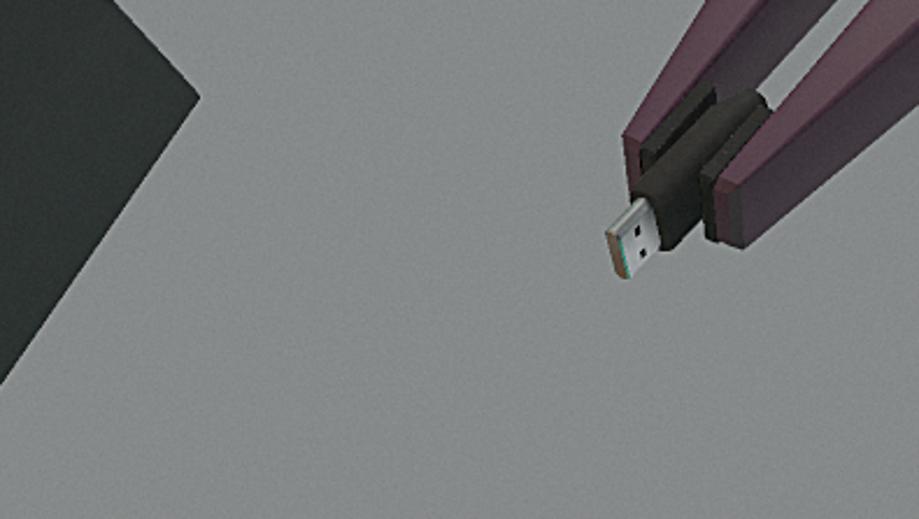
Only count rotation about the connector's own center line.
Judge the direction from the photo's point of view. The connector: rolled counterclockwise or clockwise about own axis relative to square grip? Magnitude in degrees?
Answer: 9° counterclockwise
